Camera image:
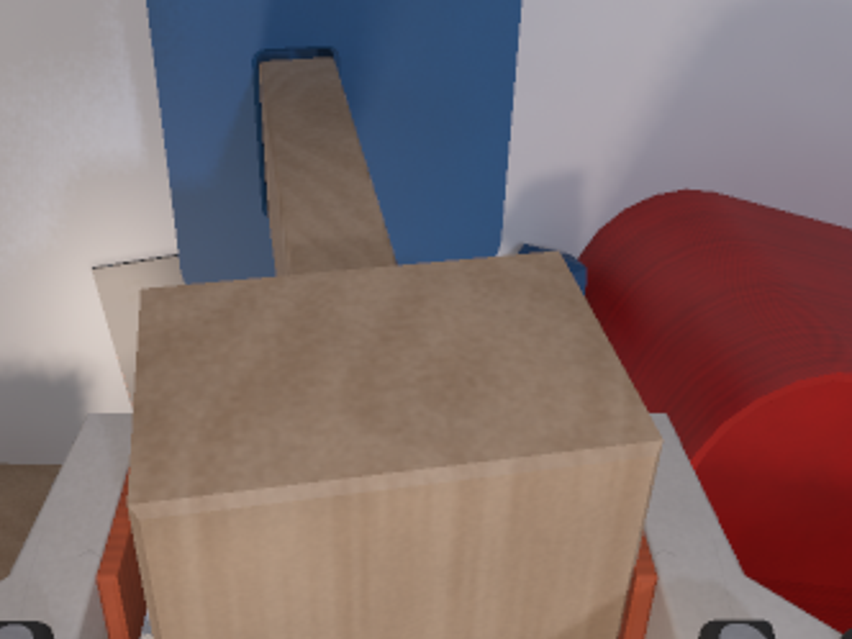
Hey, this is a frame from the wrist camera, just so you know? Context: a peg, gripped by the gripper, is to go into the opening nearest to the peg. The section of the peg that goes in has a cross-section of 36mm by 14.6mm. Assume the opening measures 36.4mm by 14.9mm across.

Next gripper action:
It's lined up and straight, so guide it straight in.
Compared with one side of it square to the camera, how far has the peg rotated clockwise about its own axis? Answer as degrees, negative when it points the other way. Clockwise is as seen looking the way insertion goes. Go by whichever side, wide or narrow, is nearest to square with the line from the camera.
+8
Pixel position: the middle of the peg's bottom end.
[300, 143]
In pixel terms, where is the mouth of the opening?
[299, 136]
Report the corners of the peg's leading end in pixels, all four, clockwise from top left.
[258, 61], [335, 57], [338, 216], [269, 222]
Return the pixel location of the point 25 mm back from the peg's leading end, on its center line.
[314, 209]
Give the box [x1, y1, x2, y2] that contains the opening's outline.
[256, 50, 337, 215]
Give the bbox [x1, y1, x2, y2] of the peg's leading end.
[258, 57, 338, 222]
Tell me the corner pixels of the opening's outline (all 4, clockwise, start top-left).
[256, 54], [334, 50], [337, 209], [267, 215]
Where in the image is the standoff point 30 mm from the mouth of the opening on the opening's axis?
[316, 215]
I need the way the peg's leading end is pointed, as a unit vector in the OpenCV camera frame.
[-0.17, -0.54, 0.83]
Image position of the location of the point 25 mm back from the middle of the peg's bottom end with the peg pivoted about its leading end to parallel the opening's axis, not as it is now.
[315, 209]
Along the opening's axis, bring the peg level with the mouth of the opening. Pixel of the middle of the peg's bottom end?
[299, 136]
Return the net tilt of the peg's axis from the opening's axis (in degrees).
0
